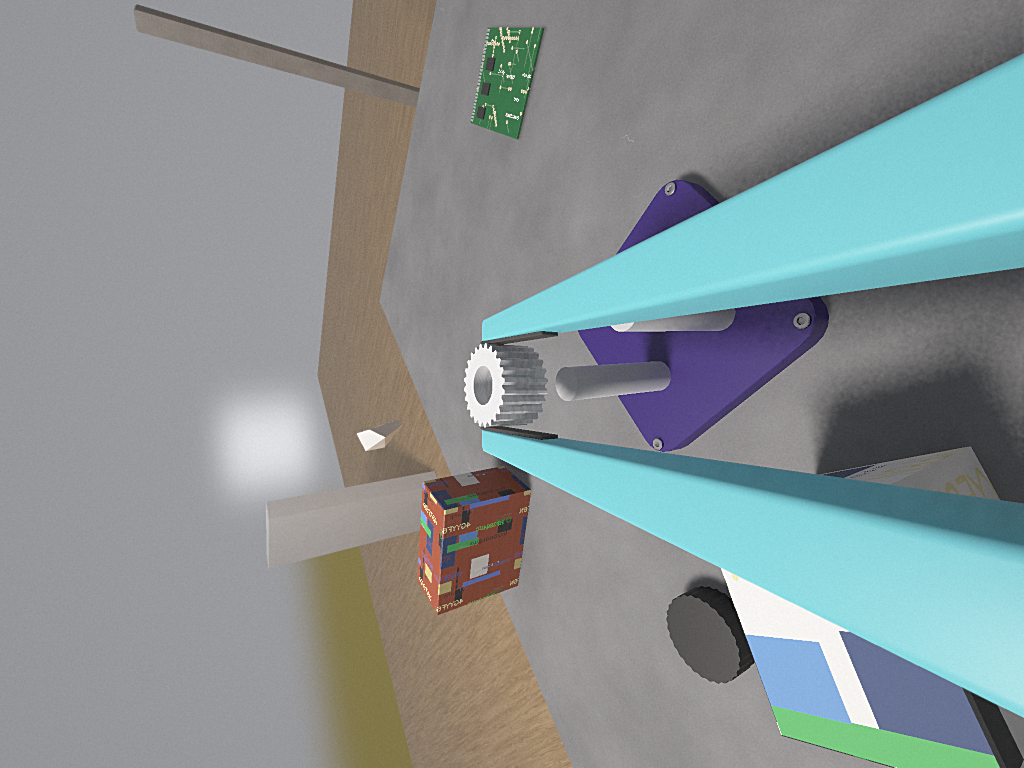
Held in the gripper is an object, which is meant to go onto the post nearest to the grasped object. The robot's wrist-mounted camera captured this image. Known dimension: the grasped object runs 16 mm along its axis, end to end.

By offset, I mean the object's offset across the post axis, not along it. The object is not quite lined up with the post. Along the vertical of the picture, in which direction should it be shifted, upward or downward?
Downward

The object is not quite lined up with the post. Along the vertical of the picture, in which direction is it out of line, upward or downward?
Upward

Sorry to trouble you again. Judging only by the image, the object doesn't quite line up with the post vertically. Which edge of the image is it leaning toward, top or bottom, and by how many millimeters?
Top, 0.8 mm

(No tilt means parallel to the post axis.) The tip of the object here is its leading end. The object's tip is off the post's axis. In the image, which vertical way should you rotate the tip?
Up

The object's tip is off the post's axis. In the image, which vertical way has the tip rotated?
Down

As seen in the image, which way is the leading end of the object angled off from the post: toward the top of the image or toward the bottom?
bottom
